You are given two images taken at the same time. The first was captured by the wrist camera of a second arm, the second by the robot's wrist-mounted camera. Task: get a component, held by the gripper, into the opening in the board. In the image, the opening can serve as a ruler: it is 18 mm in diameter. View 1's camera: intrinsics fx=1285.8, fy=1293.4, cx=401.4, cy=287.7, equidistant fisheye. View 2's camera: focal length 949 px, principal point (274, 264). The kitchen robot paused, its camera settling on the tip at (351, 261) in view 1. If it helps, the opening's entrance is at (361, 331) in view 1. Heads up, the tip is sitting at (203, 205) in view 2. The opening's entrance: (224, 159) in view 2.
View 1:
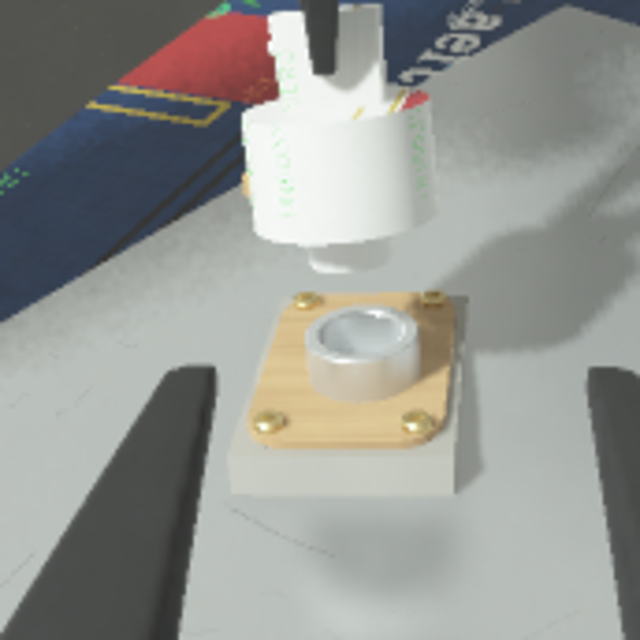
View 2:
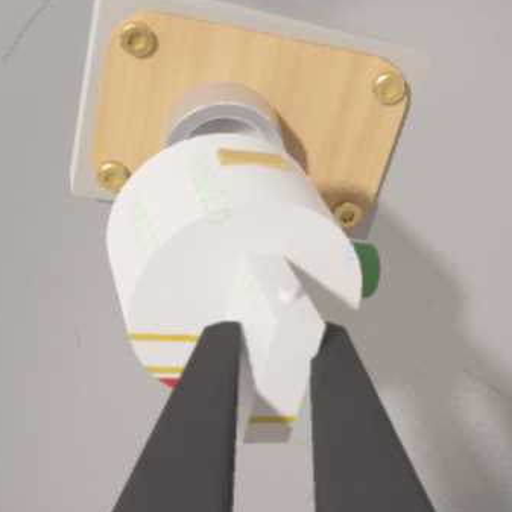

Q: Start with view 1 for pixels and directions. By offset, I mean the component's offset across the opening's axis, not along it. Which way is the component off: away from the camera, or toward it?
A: toward

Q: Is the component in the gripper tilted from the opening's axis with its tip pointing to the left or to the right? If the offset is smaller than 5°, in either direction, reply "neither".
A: neither

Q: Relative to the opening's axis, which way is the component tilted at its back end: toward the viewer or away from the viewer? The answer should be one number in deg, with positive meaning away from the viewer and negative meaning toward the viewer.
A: 10

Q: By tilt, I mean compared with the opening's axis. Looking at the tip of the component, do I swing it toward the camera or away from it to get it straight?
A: Away
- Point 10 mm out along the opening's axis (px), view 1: (357, 291)
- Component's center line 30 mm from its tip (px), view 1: (336, 120)
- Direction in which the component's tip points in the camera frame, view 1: [0.09, 0.95, 0.31]
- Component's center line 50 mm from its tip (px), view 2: (277, 373)
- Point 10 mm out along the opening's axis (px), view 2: (227, 183)
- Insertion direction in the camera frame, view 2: [-0.10, -0.56, 0.82]
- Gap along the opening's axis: 20.0 mm
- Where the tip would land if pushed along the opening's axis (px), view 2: (199, 155)
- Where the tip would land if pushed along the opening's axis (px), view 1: (359, 343)

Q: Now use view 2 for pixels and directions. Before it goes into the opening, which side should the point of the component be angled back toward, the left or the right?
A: It should be angled back toward the right.

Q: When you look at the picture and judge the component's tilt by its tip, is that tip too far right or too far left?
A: The tip is too far left.
